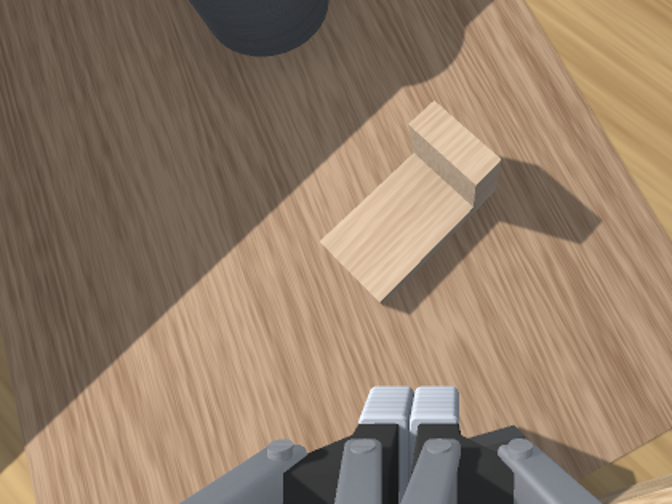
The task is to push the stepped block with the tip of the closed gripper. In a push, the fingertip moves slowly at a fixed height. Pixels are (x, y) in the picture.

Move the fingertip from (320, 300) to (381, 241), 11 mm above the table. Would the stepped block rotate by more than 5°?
No.
